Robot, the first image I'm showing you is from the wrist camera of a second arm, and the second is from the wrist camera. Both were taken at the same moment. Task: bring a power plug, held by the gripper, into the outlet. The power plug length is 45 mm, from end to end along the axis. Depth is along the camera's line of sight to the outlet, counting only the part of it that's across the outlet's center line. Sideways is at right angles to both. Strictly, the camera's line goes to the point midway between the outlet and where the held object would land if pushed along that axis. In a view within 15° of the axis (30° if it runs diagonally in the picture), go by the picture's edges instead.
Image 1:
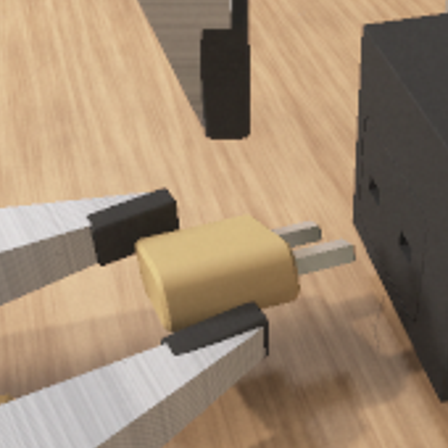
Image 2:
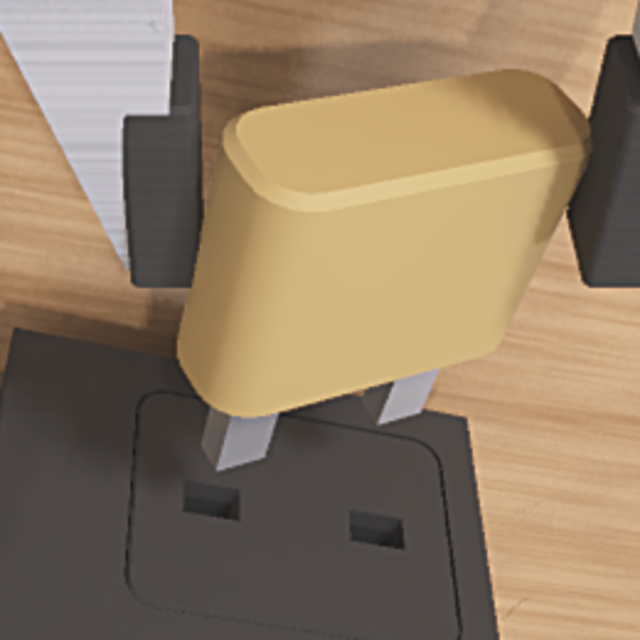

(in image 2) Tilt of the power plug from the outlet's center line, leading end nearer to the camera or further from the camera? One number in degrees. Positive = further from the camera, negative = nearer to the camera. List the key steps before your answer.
Leading end at (312, 431)
30 mm back along its center line: (379, 244)
If it were straight, that would be at (405, 246)
The difference has a component of 8.3 px nearer to the camera
At about 5.95 px/mm, that's 8.3 / 5.95 = 1.4 mm
Its tail end leans asin(1.4 / 30) = 3° that way, so its leading end points further from the camera
Answer: 3

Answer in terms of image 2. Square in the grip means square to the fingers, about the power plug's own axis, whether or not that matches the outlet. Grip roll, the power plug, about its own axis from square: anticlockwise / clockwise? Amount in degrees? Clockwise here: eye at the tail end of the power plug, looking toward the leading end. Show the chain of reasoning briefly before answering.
Across its leading end, its midline runs from (207, 460) to (410, 403)
Square in the fingers, that would run from (195, 416) to (427, 445)
So it's rolled about 27° anticlockwise
Answer: 27 deg anticlockwise

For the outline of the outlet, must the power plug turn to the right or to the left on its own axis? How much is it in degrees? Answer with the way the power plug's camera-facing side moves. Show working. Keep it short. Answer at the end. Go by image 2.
Across its leading end, its midline runs from (207, 460) to (410, 403)
Matched to the outlet, that would run from (195, 416) to (427, 445)
So it's rolled about 27° to the right
Answer: 27 deg left

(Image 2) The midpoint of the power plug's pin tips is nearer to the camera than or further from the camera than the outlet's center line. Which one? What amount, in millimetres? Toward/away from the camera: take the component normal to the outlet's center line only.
0.1 mm further

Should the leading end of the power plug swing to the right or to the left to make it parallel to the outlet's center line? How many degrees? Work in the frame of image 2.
5 deg left

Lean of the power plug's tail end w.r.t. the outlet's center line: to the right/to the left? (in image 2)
Left
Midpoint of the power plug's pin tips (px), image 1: (333, 239)
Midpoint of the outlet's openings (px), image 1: (389, 218)
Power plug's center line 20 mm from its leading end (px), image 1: (253, 258)
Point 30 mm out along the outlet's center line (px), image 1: (268, 239)
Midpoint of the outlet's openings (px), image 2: (295, 515)
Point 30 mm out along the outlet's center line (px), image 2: (378, 356)
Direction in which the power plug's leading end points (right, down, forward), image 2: [-0.19, 0.63, 0.76]
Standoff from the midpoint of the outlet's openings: 14.8 mm
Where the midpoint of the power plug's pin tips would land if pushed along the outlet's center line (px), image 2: (276, 504)
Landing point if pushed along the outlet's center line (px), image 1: (392, 228)

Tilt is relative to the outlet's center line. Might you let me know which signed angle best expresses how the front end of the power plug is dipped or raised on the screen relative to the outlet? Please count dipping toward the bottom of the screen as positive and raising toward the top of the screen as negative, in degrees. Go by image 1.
-3°

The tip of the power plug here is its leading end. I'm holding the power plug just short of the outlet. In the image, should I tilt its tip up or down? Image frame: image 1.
Down

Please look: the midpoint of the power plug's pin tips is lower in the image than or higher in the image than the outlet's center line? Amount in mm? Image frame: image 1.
2.6 mm lower

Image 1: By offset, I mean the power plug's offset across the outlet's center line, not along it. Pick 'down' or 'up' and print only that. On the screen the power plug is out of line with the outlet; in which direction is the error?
down
